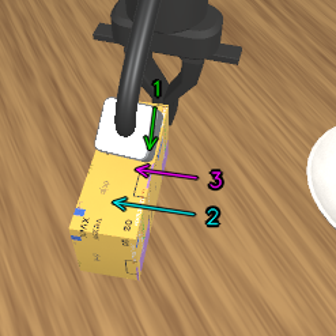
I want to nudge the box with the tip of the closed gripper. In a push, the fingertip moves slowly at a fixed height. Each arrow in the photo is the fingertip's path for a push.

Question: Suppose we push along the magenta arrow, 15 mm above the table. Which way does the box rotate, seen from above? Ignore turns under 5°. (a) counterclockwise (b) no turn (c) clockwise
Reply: a
